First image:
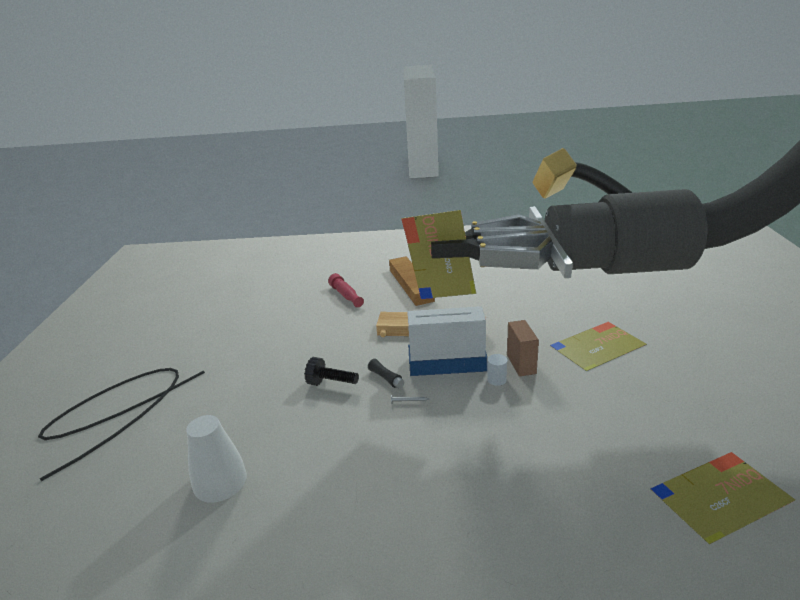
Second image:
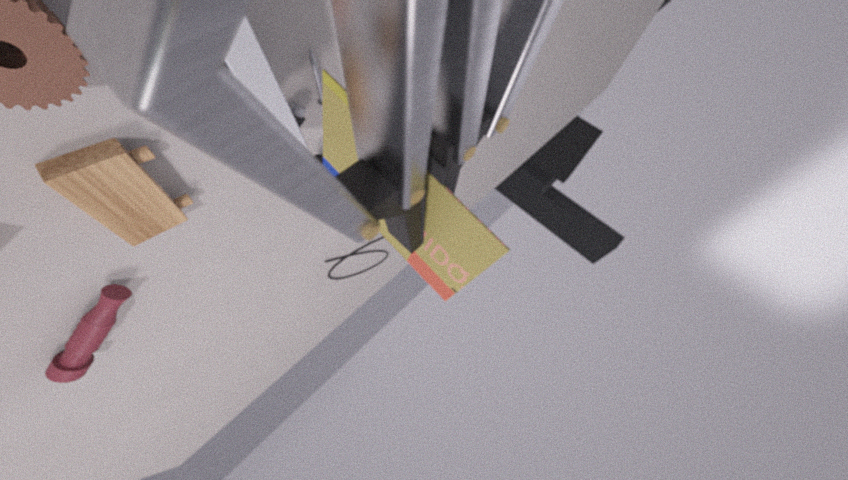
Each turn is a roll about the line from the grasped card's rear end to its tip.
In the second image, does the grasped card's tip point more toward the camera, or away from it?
Away
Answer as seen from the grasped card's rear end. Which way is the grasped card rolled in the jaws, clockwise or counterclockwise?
Clockwise
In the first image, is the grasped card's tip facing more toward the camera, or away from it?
Away
